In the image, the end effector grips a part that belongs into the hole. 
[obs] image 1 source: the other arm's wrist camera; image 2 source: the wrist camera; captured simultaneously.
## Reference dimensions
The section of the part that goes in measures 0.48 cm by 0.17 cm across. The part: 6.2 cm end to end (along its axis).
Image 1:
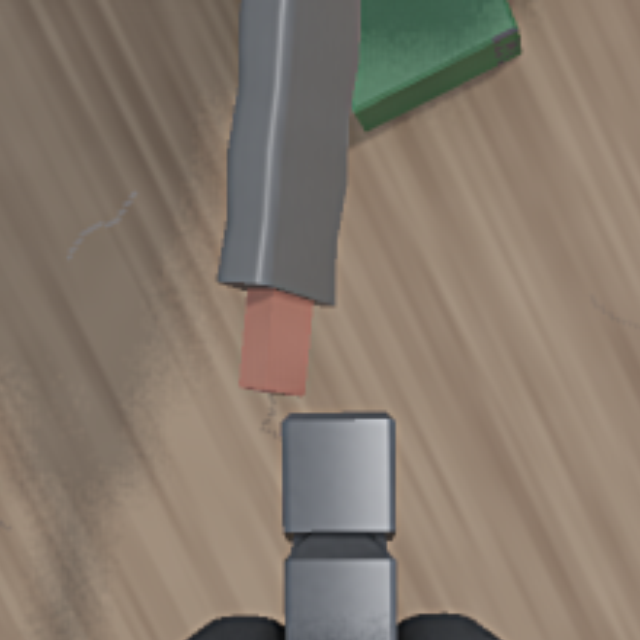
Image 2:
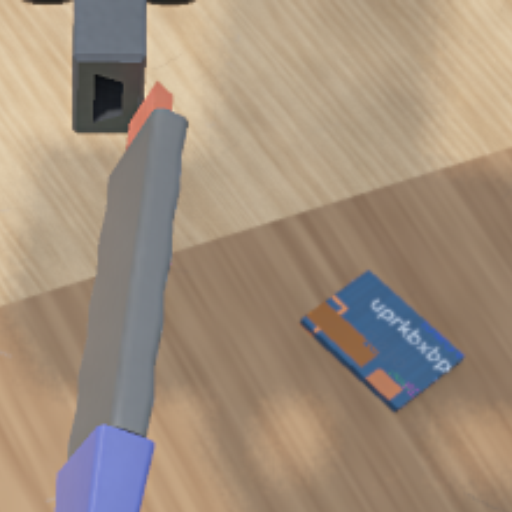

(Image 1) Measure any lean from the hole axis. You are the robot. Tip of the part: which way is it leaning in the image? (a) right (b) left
b
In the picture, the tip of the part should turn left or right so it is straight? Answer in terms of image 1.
right
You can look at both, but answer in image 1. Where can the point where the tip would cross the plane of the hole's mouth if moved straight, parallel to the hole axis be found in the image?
[269, 420]
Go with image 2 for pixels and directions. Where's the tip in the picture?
[153, 104]
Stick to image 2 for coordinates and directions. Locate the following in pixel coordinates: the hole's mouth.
[108, 99]
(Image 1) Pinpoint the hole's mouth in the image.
[338, 422]
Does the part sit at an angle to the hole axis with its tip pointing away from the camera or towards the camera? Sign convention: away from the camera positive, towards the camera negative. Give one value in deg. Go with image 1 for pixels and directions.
6
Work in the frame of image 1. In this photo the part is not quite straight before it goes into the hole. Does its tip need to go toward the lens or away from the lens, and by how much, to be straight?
Toward the lens, 6°
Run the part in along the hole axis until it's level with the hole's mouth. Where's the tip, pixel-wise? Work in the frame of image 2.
[153, 89]
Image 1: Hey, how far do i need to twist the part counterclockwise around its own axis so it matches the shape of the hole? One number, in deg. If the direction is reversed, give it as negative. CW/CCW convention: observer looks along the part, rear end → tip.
22
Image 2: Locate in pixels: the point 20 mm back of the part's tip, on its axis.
[123, 321]
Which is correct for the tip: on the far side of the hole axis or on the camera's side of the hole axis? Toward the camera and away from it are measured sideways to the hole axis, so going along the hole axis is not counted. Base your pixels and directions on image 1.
Camera's side
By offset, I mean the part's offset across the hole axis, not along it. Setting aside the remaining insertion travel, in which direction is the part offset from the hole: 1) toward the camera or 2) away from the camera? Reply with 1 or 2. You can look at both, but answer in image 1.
1
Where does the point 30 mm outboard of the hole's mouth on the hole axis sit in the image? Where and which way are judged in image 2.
[105, 455]
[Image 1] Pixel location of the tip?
[269, 392]
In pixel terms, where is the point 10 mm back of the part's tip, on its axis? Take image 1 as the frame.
[288, 181]
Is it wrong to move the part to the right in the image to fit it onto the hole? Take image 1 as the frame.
No
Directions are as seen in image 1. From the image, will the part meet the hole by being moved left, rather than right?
No
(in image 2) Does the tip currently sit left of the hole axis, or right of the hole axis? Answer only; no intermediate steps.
Right
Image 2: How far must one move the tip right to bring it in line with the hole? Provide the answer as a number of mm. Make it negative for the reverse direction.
-3.4
